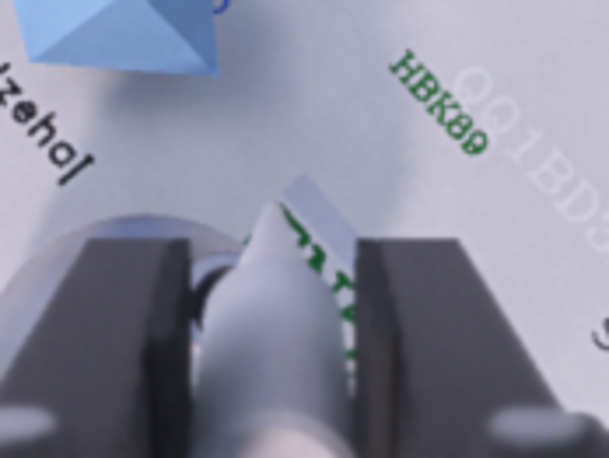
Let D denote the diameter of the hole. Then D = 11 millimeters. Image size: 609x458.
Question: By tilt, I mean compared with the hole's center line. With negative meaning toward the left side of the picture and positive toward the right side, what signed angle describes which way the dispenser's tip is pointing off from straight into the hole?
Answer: +10°

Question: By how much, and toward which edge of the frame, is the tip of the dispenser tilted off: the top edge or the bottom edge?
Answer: 25° toward the top edge

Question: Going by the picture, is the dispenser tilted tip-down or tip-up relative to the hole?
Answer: tip-up

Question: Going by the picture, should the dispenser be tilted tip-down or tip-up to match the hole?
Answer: tip-down

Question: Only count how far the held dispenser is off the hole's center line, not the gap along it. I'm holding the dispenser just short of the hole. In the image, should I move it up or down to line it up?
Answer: down

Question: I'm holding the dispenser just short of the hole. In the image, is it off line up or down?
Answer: up
